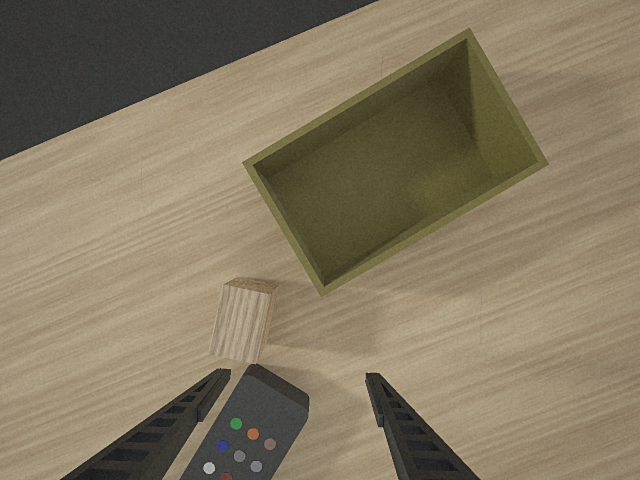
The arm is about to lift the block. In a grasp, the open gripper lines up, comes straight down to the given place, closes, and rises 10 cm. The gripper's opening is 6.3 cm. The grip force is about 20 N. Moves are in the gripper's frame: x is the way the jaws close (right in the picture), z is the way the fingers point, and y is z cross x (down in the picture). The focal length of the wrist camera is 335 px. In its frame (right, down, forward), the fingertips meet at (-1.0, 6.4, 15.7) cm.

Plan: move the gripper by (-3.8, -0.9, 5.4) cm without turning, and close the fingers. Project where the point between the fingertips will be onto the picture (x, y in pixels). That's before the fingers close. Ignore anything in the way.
(244, 324)

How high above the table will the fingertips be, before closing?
1.1 cm

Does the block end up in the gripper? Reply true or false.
true
